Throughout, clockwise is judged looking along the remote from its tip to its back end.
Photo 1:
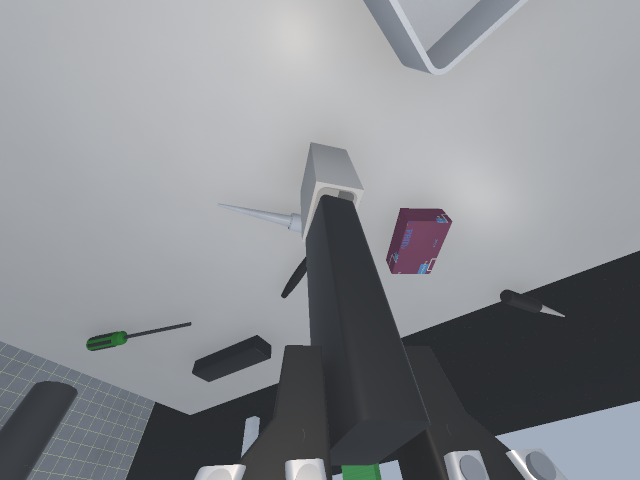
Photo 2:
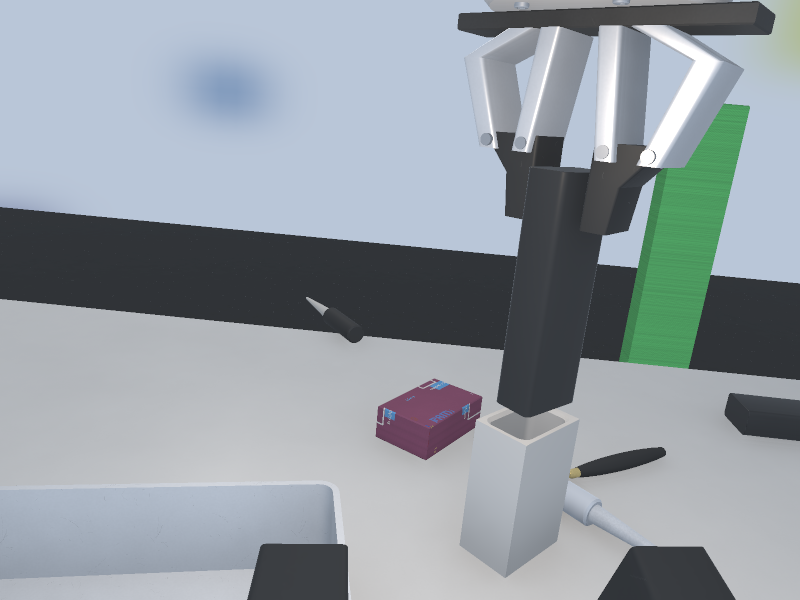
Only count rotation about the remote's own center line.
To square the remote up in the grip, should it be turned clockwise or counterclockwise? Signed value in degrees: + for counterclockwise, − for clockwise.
-10.3
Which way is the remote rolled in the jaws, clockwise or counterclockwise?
Counterclockwise
